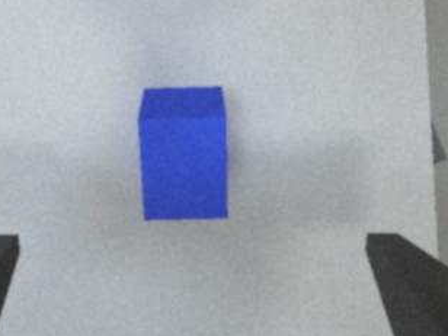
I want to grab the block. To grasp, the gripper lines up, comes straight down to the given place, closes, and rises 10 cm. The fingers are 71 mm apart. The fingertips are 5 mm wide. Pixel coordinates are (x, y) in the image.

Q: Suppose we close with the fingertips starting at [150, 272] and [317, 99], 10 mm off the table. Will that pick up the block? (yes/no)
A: no
